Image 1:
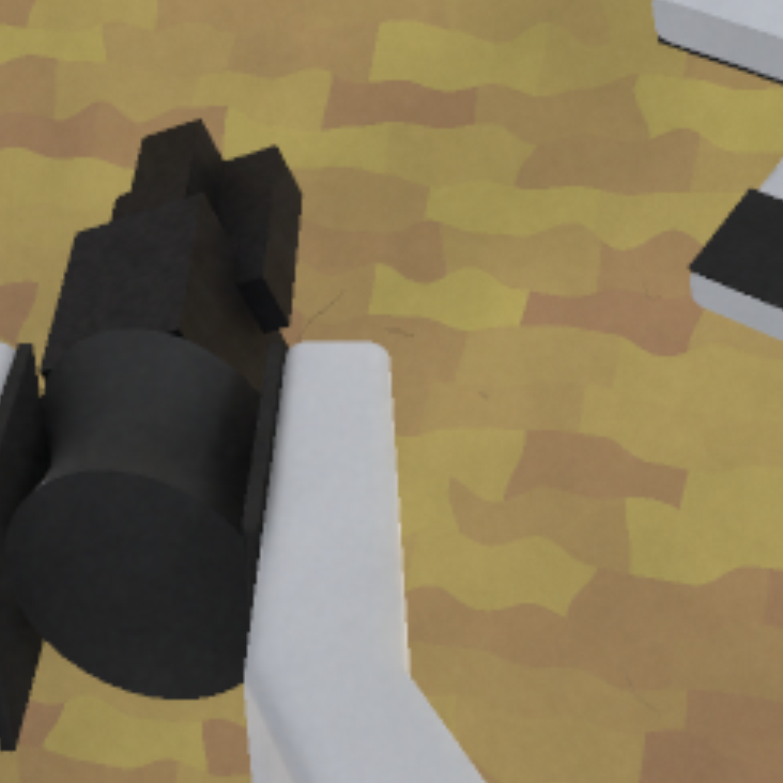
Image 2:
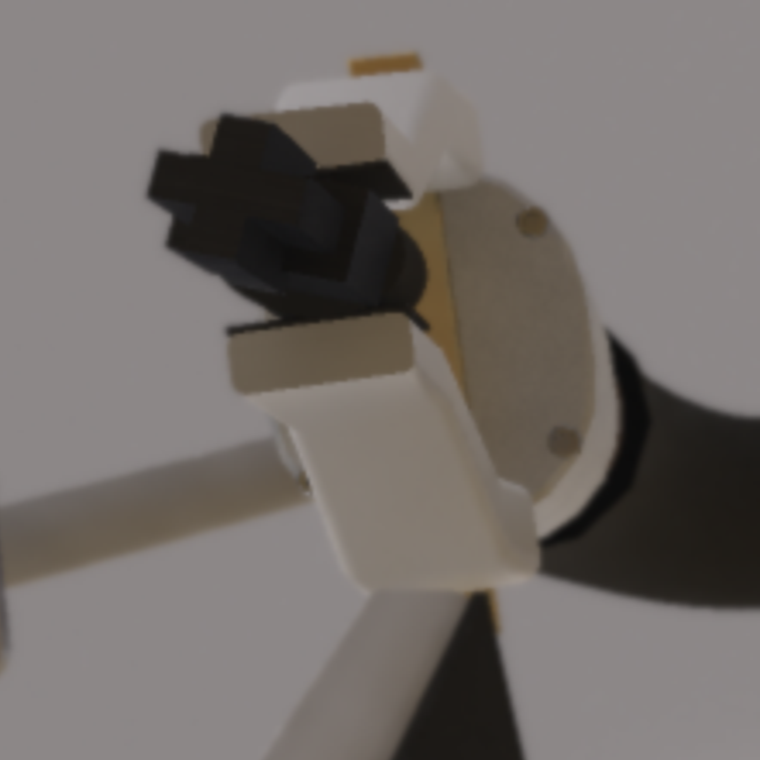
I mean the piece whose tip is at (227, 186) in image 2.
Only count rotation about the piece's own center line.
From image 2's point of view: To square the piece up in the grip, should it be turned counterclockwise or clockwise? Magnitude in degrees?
20° counterclockwise
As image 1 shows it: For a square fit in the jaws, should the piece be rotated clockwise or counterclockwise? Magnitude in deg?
20° clockwise
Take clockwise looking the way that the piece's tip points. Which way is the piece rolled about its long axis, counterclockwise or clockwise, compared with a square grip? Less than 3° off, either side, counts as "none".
counterclockwise
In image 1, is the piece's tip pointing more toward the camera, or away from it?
away
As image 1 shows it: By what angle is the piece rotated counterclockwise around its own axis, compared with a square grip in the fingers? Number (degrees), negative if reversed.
20
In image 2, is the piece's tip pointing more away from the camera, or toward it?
toward
